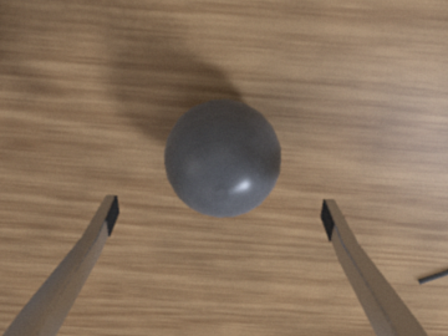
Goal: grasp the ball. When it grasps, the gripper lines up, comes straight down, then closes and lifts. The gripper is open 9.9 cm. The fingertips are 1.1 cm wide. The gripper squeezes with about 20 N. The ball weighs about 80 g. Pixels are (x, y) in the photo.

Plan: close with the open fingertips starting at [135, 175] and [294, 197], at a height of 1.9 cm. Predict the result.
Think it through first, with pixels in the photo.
Way in: clear.
The fingers overlap it by 3.2 cm from their tips.
They only catch its edge, so the first finger pushes it aside.
Answer: A finger catches its edge, and pushes it aside.
